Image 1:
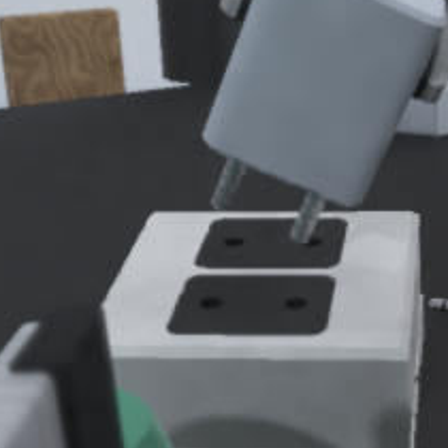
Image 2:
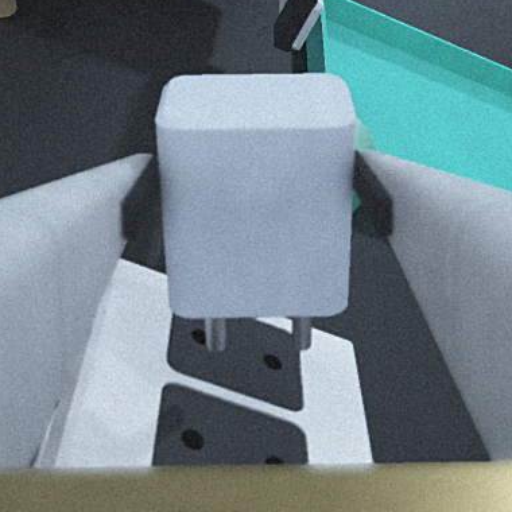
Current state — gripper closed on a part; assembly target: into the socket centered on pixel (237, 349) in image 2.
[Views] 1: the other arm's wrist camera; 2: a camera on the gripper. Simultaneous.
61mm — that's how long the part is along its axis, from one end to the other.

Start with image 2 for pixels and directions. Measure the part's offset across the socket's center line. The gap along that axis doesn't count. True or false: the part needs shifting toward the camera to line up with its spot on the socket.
False

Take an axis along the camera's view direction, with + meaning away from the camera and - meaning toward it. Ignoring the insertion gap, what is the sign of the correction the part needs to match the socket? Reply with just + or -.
+

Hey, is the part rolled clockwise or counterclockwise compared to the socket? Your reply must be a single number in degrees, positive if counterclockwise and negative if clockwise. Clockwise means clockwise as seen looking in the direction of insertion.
0

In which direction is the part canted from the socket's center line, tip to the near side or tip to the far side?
Far side

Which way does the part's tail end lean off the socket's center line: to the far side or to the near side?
Near side

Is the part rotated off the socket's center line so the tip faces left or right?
Right

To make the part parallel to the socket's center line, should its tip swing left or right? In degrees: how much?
Left, 24°
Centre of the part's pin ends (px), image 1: (259, 223)
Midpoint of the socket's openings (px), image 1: (253, 303)
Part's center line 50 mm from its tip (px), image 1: (344, 20)
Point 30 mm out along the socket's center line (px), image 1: (241, 177)
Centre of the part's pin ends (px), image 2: (258, 346)
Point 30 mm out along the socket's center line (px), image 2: (290, 256)
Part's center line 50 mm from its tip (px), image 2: (256, 146)
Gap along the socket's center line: 13 mm
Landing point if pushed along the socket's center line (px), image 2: (234, 388)
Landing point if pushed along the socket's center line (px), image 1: (263, 276)

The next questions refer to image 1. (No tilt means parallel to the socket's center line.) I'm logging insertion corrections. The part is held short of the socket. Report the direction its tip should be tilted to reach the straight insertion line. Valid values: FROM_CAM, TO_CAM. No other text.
TO_CAM
